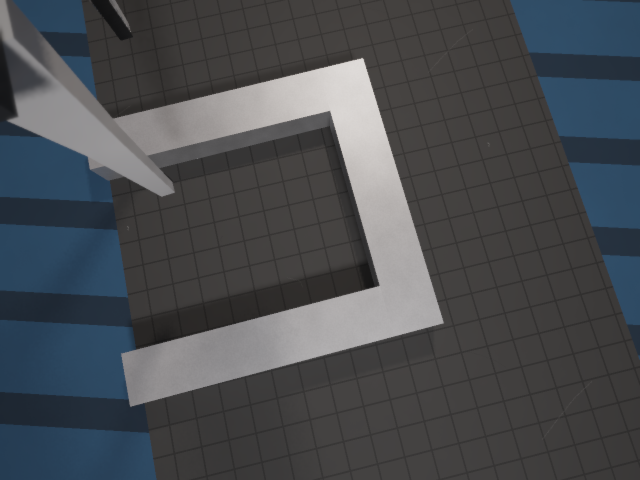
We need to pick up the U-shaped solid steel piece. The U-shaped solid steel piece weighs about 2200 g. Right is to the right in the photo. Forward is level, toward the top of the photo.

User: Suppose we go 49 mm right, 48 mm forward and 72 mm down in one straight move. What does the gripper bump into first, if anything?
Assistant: Nothing
